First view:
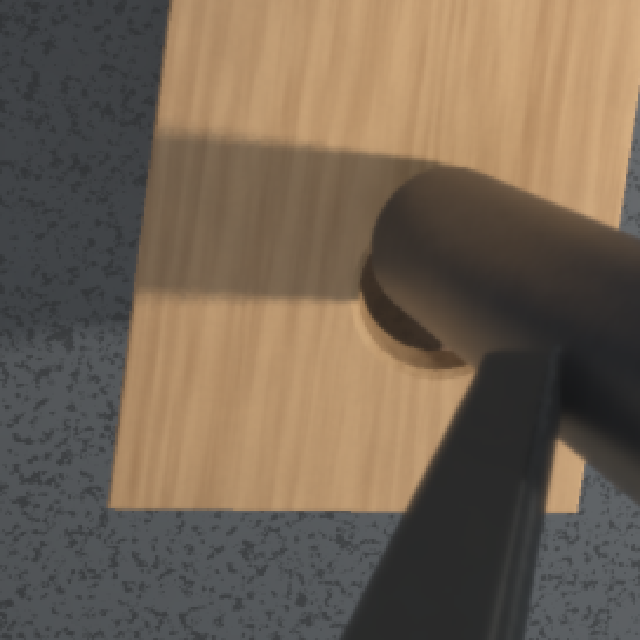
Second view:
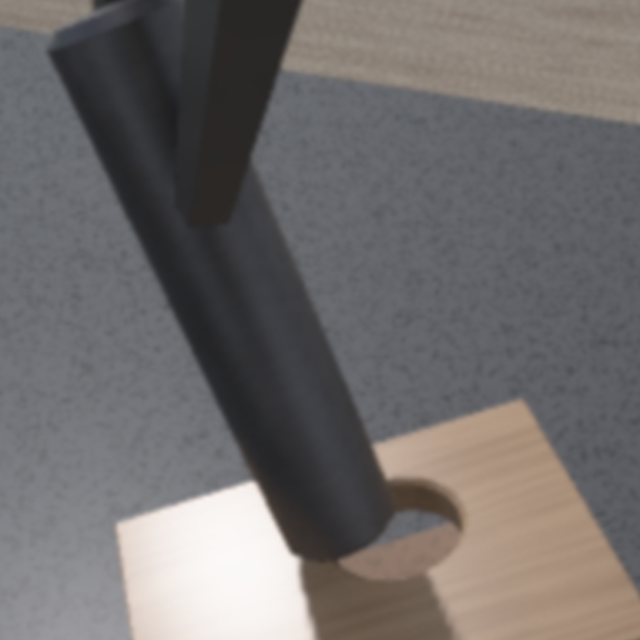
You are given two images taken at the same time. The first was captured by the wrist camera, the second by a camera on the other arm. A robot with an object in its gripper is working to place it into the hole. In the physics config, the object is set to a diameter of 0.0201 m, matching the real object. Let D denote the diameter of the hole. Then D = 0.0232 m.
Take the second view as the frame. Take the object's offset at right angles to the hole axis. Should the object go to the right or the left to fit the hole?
It should go to the right.
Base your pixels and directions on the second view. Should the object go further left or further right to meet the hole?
right
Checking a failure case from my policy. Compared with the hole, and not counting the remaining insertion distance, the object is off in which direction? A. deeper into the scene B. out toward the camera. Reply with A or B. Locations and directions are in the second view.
B
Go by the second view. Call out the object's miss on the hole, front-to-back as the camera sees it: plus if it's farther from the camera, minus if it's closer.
-2.4 mm
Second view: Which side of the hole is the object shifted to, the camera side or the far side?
The camera side, 2.4 mm.
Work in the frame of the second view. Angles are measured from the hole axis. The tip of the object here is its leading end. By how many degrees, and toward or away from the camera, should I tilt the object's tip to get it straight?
15 degrees, away from the camera.
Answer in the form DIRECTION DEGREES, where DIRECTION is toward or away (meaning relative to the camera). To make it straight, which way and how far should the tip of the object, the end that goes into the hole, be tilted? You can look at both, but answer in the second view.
away 15
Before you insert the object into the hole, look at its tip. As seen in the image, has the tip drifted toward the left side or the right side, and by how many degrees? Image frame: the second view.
The right side, 8 degrees
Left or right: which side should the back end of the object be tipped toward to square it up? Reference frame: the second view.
Right
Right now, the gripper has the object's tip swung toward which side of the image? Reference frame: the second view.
Right
